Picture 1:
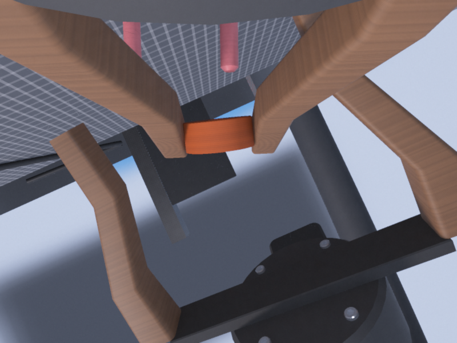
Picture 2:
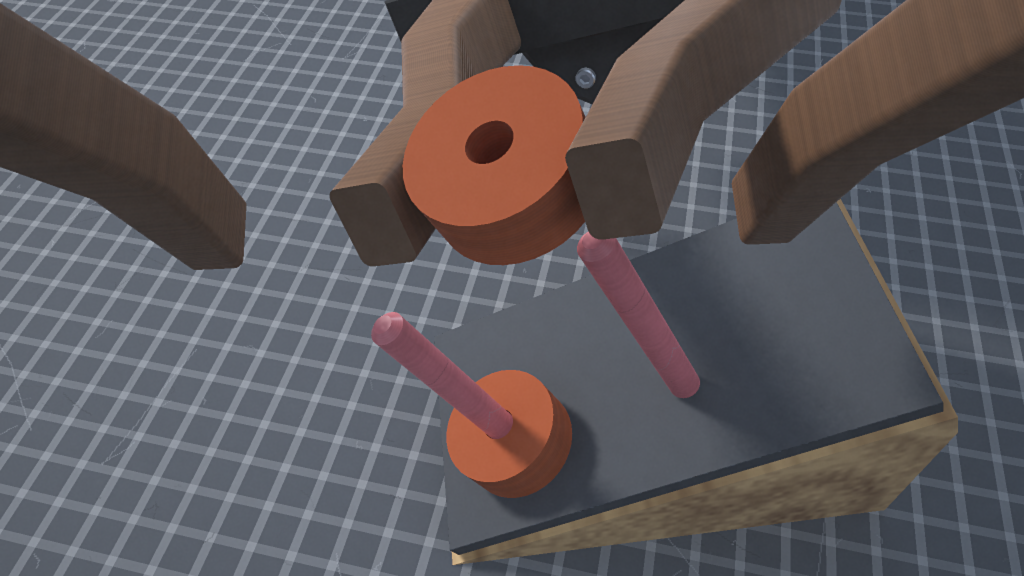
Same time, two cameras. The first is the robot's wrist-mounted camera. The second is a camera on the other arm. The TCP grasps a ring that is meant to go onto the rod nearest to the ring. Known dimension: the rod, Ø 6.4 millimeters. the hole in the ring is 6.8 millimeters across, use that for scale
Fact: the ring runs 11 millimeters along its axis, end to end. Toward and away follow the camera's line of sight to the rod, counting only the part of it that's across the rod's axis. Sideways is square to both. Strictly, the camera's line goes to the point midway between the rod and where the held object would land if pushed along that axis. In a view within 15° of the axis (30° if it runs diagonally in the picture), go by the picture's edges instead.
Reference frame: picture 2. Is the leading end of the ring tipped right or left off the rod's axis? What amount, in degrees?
2 deg left

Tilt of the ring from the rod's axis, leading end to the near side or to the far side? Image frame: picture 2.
far side
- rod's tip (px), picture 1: x=229, y=71
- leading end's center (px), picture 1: x=217, y=119
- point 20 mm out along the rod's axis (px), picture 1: x=230, y=128
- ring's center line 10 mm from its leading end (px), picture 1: x=220, y=146
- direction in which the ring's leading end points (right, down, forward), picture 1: [-0.11, -0.98, -0.17]
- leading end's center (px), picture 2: x=518, y=187
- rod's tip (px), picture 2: x=592, y=239
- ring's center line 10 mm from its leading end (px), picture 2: x=490, y=144
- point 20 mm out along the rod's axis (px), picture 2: x=540, y=156
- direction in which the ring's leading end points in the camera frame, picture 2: [0.36, 0.44, 0.82]
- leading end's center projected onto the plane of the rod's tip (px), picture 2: x=563, y=251
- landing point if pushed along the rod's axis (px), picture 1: x=216, y=72

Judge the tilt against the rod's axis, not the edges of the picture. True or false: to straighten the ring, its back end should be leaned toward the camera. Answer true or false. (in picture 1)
true
